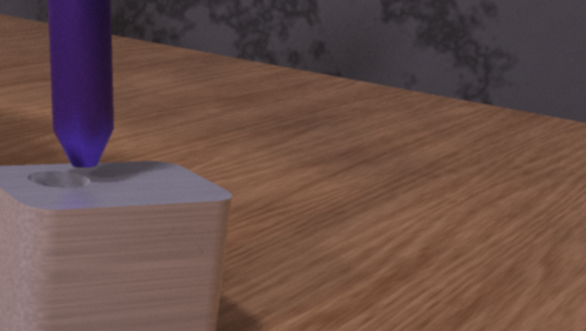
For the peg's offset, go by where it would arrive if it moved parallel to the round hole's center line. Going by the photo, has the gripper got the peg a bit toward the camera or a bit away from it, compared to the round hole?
A bit away from the camera, 1.7 mm.

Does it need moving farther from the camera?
No.

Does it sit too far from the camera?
Yes.

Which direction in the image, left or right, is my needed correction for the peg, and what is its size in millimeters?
Left, 5.5 mm

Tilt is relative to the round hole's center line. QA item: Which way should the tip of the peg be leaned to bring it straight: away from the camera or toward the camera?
The tip should be leaned 3° away from the camera.

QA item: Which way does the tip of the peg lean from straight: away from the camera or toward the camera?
The tip leans 3° toward the camera.

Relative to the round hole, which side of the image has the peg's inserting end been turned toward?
Right

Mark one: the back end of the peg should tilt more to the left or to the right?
right
